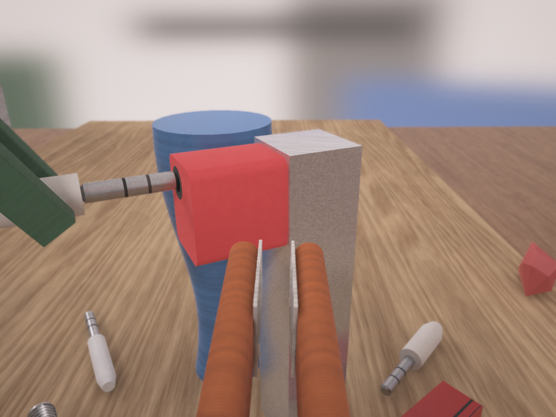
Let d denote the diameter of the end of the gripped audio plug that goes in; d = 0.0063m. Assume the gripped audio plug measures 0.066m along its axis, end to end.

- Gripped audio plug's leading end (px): [176, 179]
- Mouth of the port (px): [177, 182]
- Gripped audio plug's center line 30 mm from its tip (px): [81, 194]
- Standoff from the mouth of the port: 0.2 mm
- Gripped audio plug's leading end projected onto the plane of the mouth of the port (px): [177, 179]
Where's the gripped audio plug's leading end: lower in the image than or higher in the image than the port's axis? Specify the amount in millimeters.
Higher, 1.0 mm
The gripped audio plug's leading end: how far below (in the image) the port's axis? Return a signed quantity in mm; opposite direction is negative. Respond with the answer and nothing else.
-1.0
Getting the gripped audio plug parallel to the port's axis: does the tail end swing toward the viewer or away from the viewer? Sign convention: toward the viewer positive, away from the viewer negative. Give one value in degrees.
0
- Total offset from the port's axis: 1.0 mm
